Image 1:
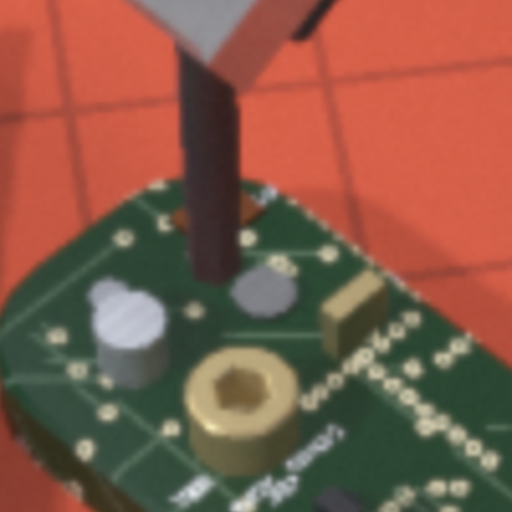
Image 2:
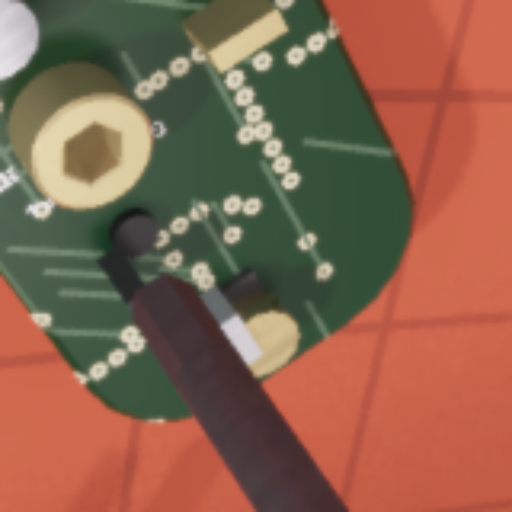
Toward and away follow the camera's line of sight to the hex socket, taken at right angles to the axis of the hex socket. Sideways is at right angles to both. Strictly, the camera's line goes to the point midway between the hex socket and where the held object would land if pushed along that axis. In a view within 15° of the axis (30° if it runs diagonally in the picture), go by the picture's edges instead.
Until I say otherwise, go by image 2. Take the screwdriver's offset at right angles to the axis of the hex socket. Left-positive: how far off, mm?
2.5 mm
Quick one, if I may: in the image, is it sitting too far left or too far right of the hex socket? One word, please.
left
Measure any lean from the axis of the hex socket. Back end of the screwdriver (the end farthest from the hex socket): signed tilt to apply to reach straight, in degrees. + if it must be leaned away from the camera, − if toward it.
-2°
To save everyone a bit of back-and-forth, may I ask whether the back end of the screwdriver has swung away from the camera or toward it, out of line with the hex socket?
Away
